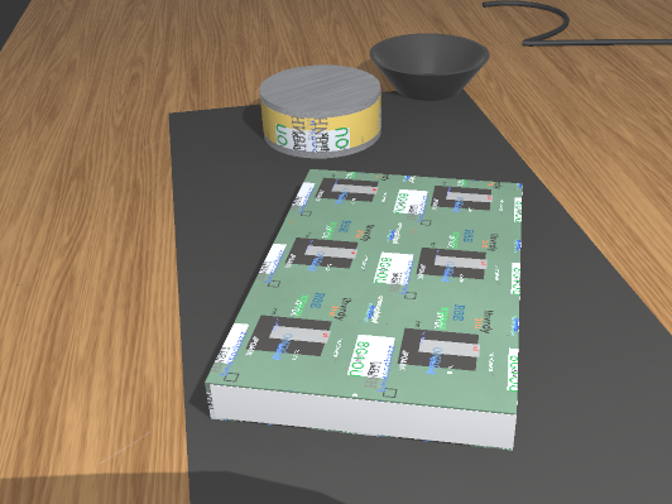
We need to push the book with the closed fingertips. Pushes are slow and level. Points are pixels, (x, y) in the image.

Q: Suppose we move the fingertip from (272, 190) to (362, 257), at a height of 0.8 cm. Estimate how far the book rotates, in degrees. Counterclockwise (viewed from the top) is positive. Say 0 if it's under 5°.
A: -15
